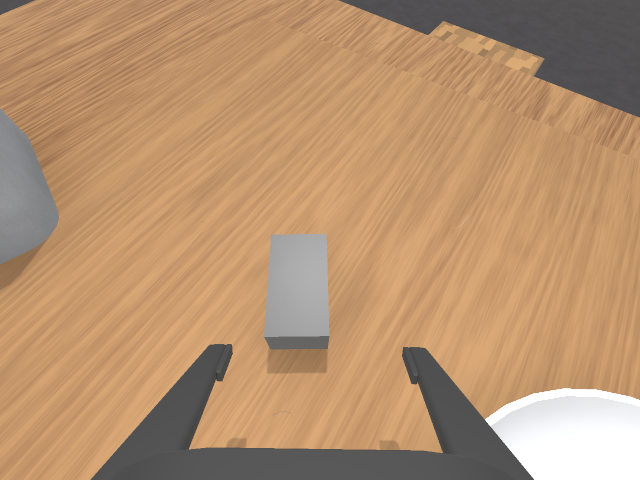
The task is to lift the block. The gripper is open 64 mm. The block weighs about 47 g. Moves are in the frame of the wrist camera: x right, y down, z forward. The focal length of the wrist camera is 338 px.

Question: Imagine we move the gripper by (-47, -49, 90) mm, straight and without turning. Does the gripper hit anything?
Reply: Yes
